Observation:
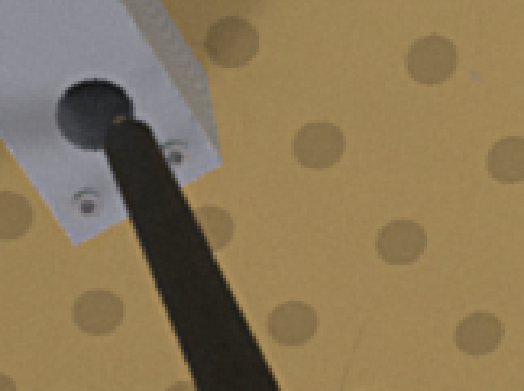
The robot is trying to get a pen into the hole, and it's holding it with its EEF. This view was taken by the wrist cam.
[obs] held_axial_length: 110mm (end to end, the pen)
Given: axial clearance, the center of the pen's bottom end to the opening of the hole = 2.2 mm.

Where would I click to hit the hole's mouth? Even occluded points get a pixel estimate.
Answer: (95, 114)
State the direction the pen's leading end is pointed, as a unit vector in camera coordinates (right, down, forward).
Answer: [-0.27, -0.25, 0.93]
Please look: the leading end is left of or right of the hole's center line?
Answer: Right
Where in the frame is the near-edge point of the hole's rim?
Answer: (95, 78)
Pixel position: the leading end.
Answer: (118, 119)
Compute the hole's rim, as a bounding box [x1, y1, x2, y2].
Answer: [55, 78, 134, 150]
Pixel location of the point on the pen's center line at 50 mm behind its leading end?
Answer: (184, 268)
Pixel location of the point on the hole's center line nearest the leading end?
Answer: (95, 120)
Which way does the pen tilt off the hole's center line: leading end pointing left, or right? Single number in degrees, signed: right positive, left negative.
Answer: -9
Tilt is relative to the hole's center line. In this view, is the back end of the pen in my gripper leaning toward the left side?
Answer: No
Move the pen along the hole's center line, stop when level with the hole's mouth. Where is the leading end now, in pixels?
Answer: (118, 113)
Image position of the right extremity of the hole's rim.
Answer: (134, 114)
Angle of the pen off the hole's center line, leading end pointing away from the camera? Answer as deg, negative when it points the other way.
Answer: 2
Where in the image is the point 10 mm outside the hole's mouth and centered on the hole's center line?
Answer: (94, 141)
